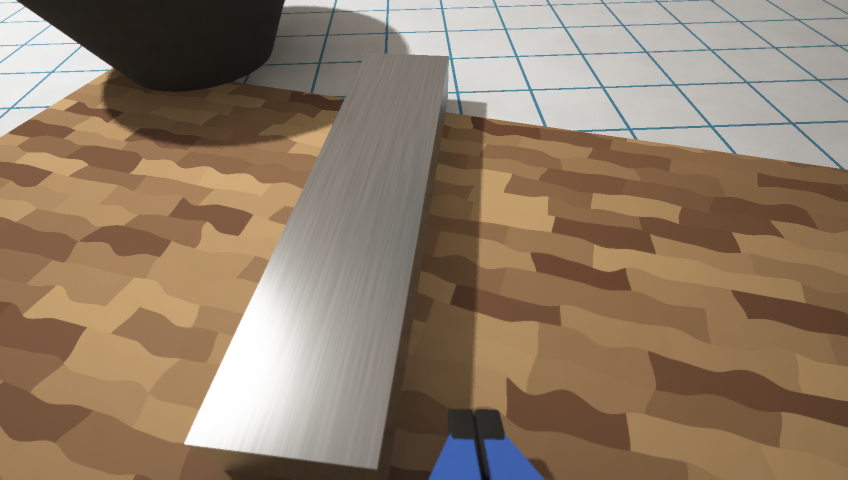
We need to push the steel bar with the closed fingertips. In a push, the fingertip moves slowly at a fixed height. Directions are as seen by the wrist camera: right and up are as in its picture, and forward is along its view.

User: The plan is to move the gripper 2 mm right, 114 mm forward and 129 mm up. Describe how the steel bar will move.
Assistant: It slides along with almost no turn.

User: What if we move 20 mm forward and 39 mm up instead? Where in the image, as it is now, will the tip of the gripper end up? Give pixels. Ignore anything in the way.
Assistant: [465, 265]

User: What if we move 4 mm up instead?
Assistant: [473, 414]

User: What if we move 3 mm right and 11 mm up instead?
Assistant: [483, 386]
